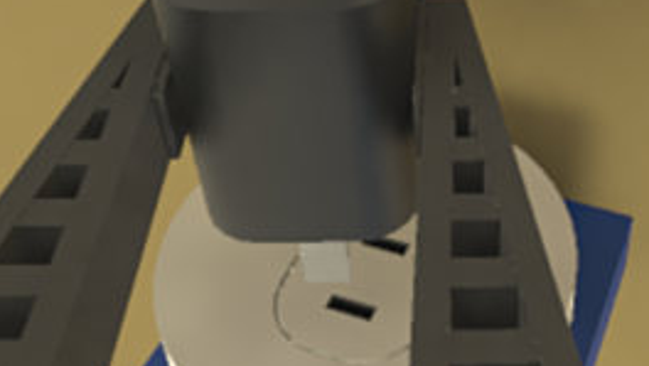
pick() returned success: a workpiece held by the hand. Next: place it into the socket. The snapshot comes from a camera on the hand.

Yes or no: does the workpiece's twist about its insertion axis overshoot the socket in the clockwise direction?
No

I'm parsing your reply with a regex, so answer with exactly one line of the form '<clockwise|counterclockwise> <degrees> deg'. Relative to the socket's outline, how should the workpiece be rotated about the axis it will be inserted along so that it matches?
clockwise 20 deg

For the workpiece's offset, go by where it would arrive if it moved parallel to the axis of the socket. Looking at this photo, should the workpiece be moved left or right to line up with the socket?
It should be moved right.
